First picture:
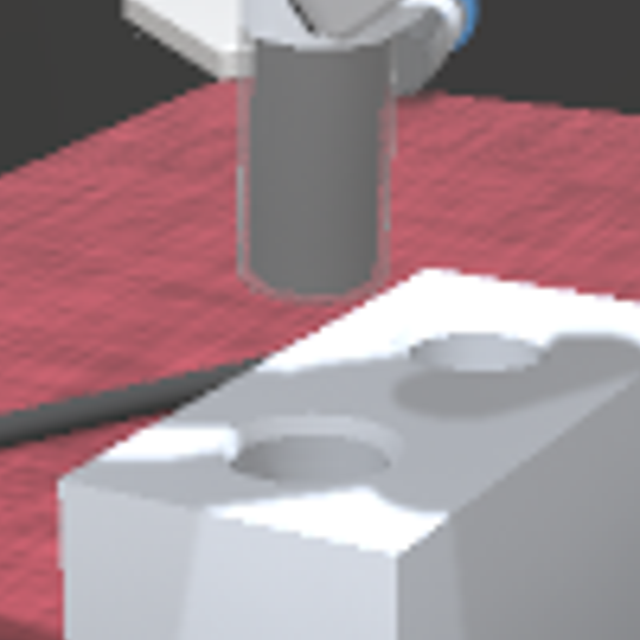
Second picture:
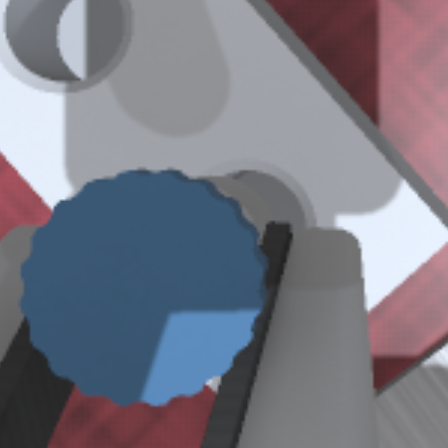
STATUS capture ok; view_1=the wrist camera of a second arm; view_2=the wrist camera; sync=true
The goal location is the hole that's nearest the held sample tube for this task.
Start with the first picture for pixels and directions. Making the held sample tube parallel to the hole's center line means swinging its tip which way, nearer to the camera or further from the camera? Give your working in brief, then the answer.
If it were straight, the held sample tube would be seen about 72° from end-on
It's seen about 67° from end-on
Its rear end leans 72 - 67 = 5° nearer to the camera, so its tip points further from the camera
Final answer: Nearer
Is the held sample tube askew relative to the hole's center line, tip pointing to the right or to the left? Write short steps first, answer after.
Tip at [311, 279]
20 mm back along its center line: [317, 91]
If it were straight, that would be at [309, 86]
The difference has a component of 7.5 px to the right
At about 10.15 px/mm, that's 7.5 / 10.15 = 0.7 mm
Its rear end leans asin(0.7 / 20) = 2° that way, so its tip points to the left
Final answer: Left
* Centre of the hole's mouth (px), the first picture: [310, 447]
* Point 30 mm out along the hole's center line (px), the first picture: [307, 167]
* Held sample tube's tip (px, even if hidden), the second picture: [213, 236]
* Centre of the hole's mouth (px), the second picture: [245, 229]
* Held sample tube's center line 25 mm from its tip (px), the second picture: [188, 254]
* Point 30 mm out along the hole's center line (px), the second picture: [199, 250]
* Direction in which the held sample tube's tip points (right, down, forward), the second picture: [-0.15, 0.00, 0.99]
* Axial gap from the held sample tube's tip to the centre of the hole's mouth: 17.9 mm
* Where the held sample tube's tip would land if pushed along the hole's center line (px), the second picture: [239, 225]
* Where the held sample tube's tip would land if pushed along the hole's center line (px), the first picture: [313, 444]
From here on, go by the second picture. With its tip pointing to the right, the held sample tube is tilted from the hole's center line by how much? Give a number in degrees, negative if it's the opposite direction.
-5
